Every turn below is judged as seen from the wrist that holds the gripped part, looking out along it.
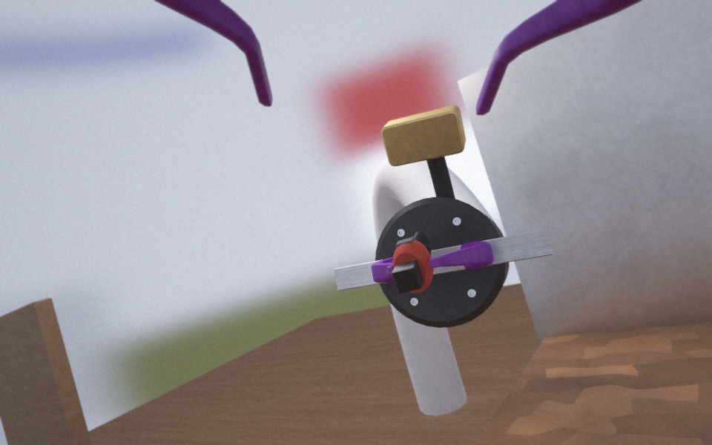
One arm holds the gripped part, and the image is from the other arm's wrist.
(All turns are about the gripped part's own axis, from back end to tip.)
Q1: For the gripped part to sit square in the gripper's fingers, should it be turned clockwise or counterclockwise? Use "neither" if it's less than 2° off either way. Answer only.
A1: Counterclockwise
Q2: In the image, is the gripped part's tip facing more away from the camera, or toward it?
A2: Toward
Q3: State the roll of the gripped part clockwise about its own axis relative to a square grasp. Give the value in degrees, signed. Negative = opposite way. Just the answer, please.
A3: 4
